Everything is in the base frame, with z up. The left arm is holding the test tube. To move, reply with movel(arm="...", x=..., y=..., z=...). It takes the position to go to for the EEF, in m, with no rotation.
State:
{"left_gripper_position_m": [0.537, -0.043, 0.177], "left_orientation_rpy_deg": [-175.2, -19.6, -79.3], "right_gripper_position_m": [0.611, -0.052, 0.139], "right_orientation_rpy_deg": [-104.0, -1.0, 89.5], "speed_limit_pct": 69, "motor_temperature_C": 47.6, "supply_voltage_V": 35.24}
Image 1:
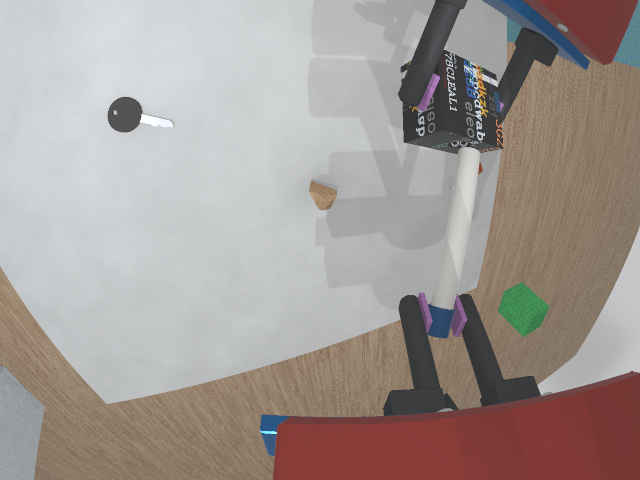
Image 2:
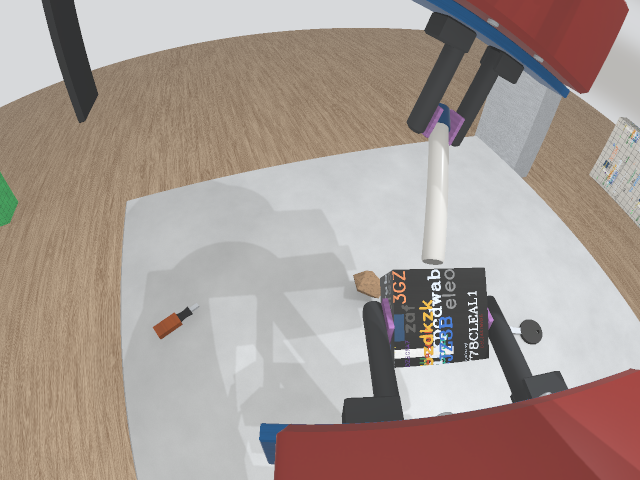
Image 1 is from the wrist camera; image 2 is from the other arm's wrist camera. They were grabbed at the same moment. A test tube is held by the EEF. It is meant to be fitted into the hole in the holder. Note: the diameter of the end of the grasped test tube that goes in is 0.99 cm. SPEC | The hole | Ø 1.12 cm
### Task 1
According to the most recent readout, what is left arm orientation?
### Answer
[-175.2, -19.6, -79.3]
